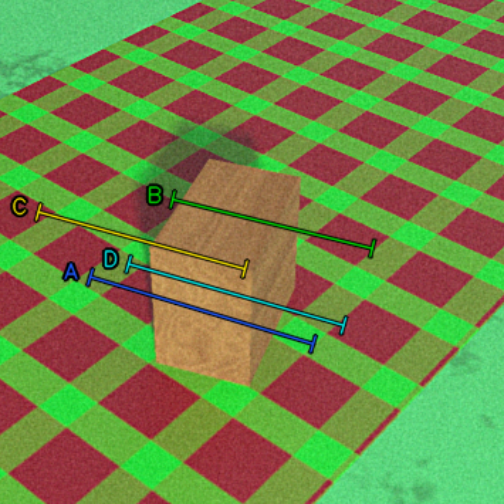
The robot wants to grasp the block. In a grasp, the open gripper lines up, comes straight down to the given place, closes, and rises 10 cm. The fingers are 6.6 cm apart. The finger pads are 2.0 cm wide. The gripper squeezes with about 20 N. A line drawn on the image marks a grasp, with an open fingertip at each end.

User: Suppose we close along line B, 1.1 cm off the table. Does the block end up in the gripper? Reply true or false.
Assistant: false
